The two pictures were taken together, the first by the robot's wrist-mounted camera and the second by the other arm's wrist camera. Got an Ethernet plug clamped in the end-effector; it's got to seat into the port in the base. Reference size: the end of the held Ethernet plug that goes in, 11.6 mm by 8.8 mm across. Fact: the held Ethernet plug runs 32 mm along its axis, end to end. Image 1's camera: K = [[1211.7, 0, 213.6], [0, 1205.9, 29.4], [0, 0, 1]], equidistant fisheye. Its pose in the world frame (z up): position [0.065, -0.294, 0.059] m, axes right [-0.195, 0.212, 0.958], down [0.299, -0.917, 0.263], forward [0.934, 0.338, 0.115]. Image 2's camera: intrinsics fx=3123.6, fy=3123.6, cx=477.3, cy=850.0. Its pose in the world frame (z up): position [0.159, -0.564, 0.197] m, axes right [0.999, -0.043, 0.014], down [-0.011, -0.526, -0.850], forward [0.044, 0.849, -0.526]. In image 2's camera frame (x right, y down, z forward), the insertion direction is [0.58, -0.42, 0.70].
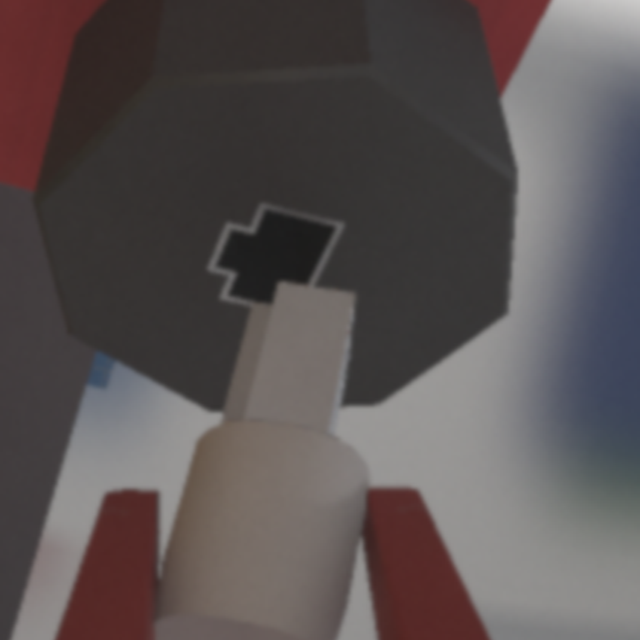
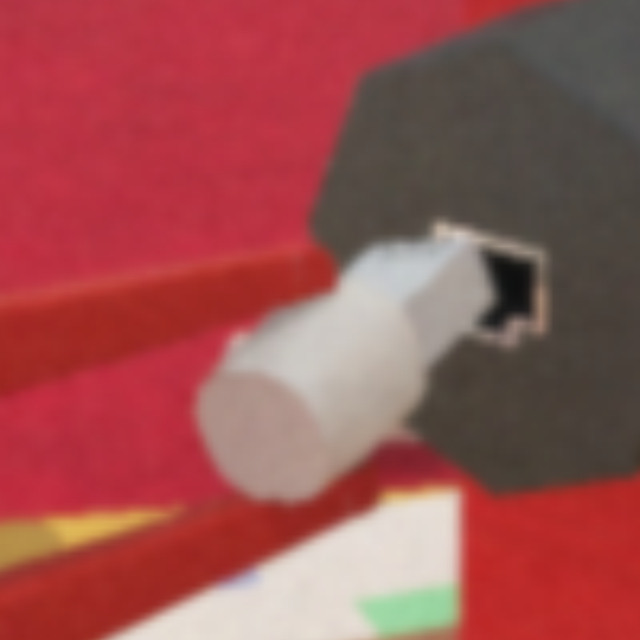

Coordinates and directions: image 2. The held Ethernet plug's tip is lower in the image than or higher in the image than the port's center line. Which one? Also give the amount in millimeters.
Higher, 2.8 mm
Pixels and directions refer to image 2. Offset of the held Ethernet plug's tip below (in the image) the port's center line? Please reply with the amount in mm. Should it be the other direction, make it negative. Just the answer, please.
-2.8
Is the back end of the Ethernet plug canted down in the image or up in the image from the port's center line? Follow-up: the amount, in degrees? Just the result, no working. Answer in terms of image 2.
Down, 11°
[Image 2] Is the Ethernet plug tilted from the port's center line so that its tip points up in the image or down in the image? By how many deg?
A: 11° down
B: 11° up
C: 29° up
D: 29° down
B
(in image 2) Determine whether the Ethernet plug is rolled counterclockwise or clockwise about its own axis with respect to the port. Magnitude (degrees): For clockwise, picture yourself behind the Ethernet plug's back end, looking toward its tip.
Counterclockwise, 17°
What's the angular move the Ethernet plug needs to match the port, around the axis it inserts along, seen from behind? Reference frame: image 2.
17 degrees clockwise
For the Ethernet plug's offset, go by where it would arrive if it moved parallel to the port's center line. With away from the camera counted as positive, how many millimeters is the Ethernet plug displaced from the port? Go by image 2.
-1.2 mm
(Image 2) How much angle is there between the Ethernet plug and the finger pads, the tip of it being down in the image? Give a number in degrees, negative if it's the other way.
-13
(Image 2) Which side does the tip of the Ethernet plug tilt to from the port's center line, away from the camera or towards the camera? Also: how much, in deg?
Away, 1°
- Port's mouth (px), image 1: (280, 262)
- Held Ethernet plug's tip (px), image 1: (314, 327)
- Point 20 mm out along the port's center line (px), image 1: (278, 429)
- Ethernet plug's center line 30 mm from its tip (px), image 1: (244, 629)
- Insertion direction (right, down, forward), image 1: [0.05, -0.54, 0.84]
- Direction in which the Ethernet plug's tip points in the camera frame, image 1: [0.22, -0.59, 0.77]
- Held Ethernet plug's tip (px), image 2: (435, 272)
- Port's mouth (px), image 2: (489, 278)
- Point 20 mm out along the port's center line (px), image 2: (365, 341)
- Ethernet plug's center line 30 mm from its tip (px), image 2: (275, 424)
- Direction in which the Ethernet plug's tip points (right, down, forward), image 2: [0.47, -0.58, 0.67]
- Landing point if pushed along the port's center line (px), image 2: (484, 247)
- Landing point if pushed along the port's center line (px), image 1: (313, 264)
